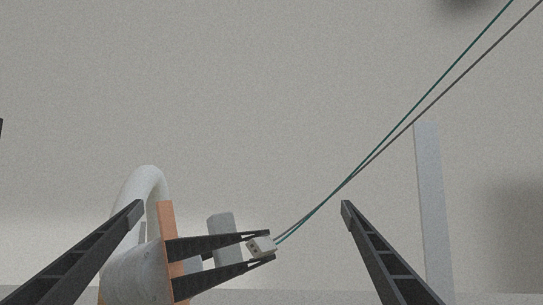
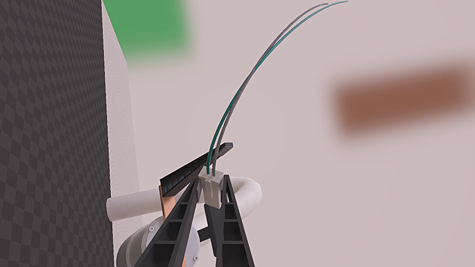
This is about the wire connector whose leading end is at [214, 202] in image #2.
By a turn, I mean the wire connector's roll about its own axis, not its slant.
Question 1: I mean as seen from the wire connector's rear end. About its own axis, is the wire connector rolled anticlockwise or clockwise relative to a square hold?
clockwise

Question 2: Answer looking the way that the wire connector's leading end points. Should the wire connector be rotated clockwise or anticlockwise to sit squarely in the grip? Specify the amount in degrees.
22° anticlockwise

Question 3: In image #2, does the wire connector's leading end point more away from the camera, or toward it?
away
